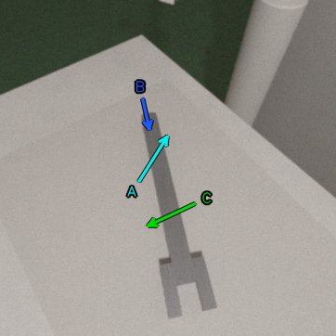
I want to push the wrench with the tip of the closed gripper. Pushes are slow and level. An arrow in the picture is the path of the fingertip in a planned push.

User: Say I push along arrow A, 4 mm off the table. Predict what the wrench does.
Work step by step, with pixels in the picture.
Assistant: The push goes from (139, 180) to (166, 137).
In the picture, it goes mostly up.
The center of mass is at (168, 204).
The push's line passes left of the center of mass.
Pushing up, left of the center of mass, turns it clockwise.
Answer: It slides, and turns clockwise by about 15° (seen from above).
